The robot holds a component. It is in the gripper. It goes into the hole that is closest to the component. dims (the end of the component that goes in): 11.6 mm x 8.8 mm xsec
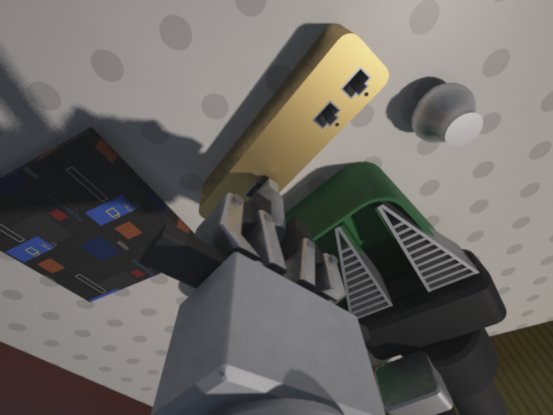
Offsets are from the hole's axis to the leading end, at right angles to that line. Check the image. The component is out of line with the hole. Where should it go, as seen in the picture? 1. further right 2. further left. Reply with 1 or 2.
2
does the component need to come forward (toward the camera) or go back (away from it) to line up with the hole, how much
back, 4.5 mm
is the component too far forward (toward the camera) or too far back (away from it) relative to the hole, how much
too far forward, 4.5 mm
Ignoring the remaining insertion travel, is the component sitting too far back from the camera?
No.
